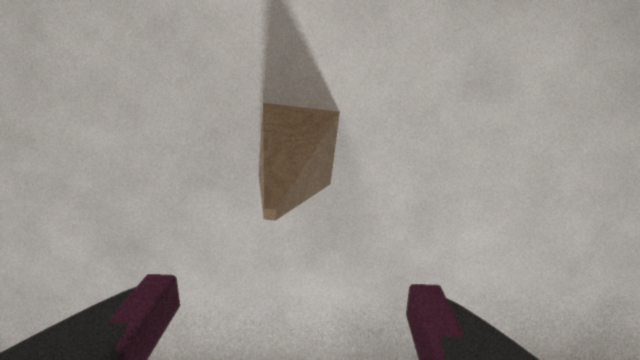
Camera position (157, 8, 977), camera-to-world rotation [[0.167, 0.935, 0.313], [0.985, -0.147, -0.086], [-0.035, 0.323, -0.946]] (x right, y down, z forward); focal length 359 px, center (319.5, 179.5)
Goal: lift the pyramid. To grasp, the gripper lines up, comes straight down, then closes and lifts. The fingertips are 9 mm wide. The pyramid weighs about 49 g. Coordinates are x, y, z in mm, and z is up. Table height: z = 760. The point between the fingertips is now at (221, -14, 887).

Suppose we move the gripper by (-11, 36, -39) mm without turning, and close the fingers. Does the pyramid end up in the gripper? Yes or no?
No

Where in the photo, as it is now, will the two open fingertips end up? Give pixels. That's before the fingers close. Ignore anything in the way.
(300, 192) and (479, 198)

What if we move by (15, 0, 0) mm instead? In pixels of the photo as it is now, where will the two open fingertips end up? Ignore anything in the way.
(193, 332) and (411, 341)

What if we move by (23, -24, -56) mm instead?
(193, 264) and (337, 269)

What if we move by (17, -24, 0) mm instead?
(125, 345) and (337, 354)

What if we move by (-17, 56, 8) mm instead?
(357, 225) and (633, 234)

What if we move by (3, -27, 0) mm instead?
(98, 308) and (317, 317)

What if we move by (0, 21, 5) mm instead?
(244, 293) and (488, 302)
